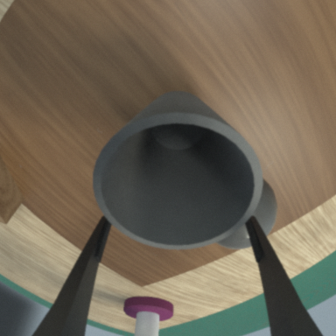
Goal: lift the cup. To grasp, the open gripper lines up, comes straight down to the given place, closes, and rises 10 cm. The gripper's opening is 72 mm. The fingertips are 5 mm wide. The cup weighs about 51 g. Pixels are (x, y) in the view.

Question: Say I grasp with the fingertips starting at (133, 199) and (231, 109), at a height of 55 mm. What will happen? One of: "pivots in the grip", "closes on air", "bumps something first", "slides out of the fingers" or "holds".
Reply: holds
